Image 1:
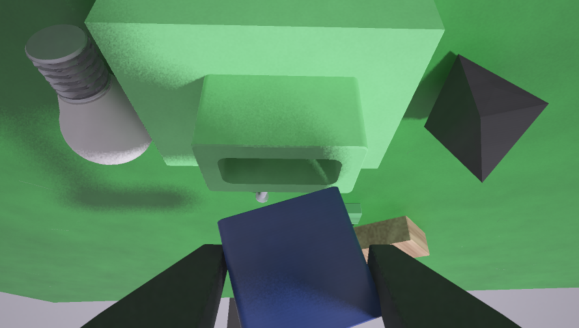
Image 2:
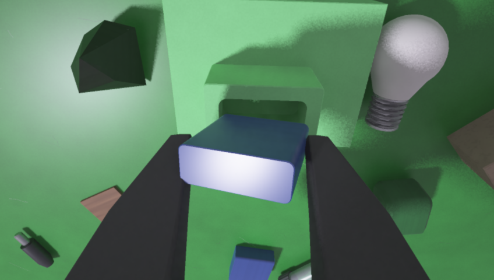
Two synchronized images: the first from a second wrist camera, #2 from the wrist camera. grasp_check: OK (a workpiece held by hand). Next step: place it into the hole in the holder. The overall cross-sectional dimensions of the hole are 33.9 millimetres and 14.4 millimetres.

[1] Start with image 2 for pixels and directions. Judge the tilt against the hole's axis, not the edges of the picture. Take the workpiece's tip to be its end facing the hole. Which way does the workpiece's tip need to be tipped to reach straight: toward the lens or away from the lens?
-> Toward the lens, by 12°.
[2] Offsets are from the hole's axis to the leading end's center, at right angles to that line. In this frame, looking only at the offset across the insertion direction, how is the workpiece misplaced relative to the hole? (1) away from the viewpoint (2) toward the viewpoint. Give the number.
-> 1
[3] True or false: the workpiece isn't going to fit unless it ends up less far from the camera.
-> True
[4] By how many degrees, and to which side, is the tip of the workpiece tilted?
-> 16° to the right
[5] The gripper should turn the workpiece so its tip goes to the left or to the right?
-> So the tip goes to the left.
